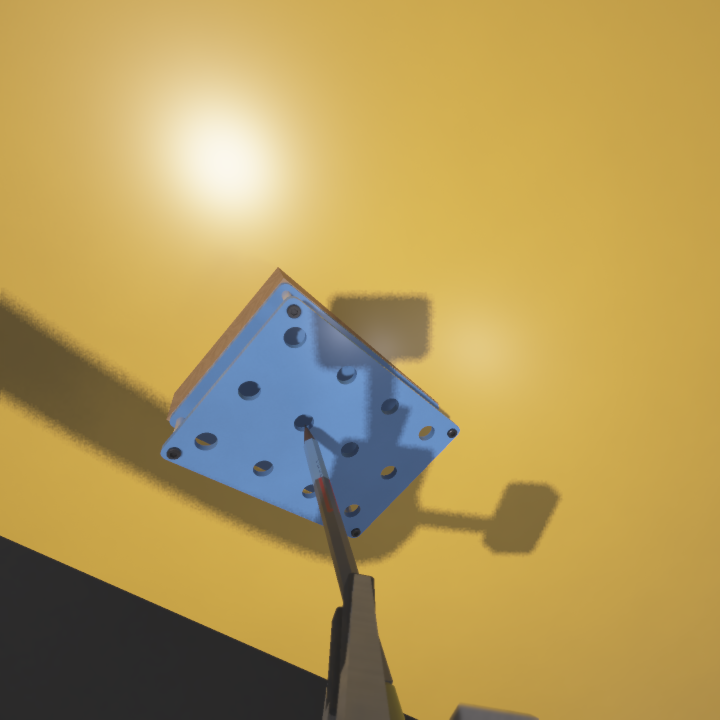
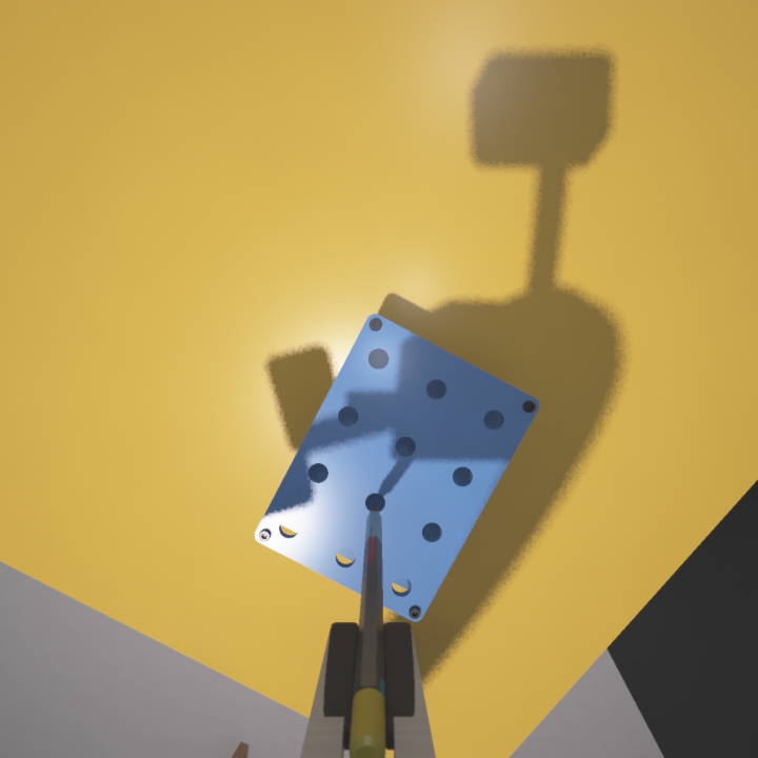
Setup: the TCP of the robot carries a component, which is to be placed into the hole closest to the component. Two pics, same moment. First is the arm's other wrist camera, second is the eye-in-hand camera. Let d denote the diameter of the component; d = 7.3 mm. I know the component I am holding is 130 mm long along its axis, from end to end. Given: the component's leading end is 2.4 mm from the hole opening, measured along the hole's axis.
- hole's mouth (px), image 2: (375, 502)
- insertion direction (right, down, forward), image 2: [0.01, -0.06, 1.00]
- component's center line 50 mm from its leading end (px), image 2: (373, 552)
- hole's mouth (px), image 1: (304, 423)
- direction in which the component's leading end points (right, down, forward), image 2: [0.00, -0.06, 1.00]
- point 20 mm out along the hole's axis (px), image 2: (374, 518)
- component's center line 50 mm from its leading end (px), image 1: (324, 494)
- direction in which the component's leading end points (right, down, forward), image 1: [-0.29, -0.41, 0.86]
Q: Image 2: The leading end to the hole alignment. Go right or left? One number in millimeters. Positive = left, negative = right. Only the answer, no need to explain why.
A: 0
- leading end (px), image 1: (305, 425)
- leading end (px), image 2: (374, 504)
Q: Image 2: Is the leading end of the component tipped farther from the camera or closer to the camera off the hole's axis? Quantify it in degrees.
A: 0°
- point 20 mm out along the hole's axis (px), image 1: (310, 446)
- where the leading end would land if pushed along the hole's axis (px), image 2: (374, 502)
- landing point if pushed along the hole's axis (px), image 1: (304, 422)
